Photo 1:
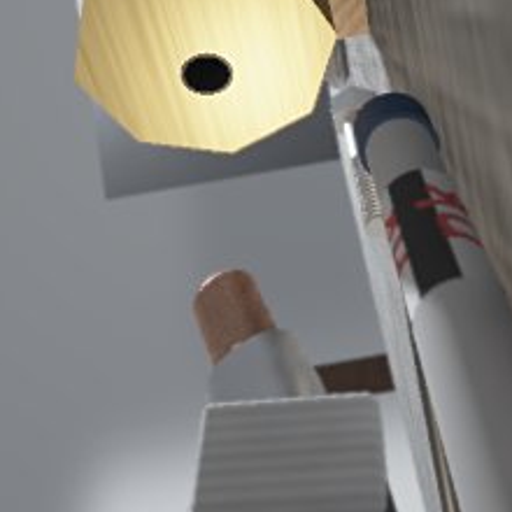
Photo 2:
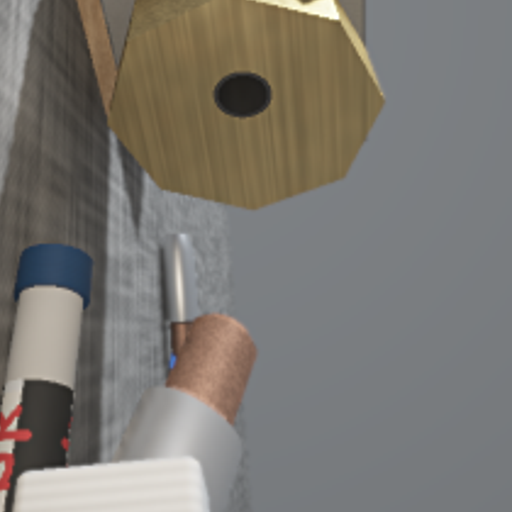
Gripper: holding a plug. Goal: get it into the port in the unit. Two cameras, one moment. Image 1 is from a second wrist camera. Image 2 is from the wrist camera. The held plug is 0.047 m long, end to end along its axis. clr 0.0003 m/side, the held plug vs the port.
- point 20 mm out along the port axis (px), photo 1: (202, 135)
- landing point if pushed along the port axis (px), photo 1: (228, 69)
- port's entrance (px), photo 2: (242, 95)
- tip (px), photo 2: (227, 330)
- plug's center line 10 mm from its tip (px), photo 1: (244, 343)
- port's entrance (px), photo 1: (207, 74)
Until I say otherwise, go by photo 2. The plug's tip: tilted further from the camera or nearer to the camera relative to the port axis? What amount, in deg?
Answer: 1 deg nearer
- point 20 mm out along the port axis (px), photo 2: (248, 159)
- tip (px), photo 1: (220, 287)
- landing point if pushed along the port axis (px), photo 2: (219, 98)
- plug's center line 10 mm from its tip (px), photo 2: (202, 394)
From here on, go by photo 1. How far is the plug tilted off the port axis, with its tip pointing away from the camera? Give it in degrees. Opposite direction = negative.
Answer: 6
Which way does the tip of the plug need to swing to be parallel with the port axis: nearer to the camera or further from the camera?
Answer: nearer
